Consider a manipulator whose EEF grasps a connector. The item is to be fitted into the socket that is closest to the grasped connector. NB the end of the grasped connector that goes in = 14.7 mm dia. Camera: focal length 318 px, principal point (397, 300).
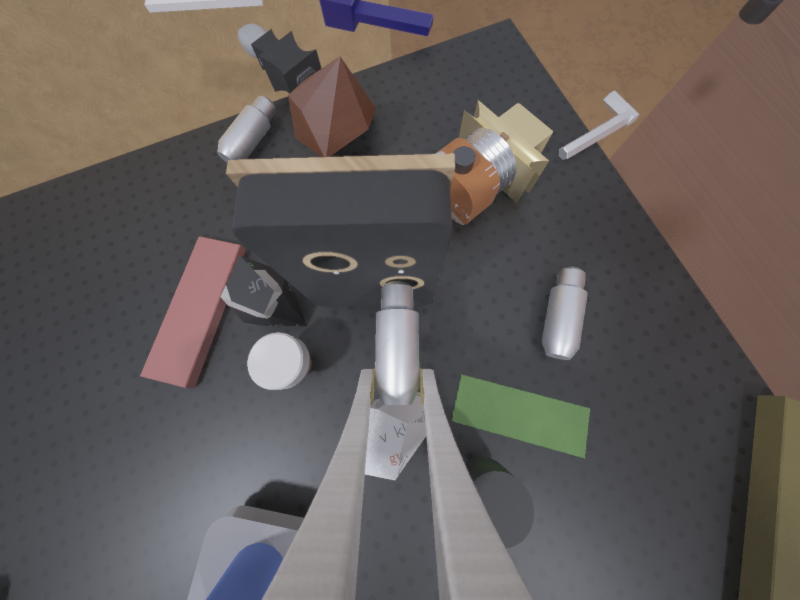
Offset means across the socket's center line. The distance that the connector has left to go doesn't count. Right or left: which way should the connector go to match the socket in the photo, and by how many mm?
Right, 2.2 mm
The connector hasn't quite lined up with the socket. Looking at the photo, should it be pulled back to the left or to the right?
It should be pulled back to the right.
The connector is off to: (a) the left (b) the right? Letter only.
a
